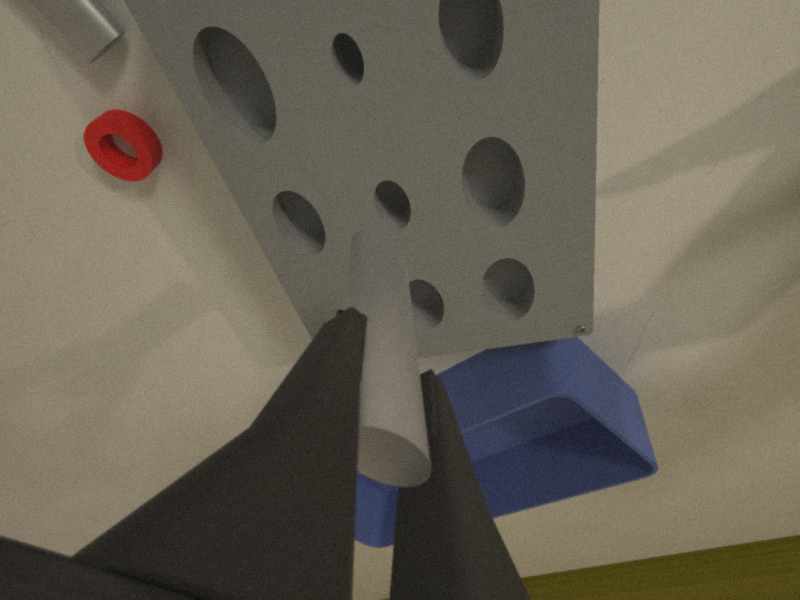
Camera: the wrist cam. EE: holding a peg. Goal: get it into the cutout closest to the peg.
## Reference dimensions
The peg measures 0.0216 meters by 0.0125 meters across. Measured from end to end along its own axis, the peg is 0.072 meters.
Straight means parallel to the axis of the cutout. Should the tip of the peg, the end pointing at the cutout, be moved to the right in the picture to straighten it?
Yes
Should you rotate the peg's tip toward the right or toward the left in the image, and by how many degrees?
Toward the right, 4°
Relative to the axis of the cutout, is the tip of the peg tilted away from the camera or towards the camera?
Away
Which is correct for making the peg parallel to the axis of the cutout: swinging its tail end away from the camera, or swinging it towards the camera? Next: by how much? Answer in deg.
8° away
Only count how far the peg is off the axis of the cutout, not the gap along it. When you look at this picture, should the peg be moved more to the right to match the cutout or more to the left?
right
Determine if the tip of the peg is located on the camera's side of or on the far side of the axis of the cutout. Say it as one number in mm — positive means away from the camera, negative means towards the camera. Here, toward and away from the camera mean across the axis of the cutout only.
-9
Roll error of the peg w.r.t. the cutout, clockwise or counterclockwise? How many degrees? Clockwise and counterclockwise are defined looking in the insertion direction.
26° counterclockwise
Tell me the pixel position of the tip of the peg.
(379, 256)
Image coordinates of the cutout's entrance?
(392, 205)
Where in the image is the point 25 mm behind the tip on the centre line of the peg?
(381, 305)
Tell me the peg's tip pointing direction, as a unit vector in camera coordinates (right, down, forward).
[-0.05, -0.58, 0.81]
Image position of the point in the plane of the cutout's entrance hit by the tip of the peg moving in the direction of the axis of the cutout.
(387, 183)
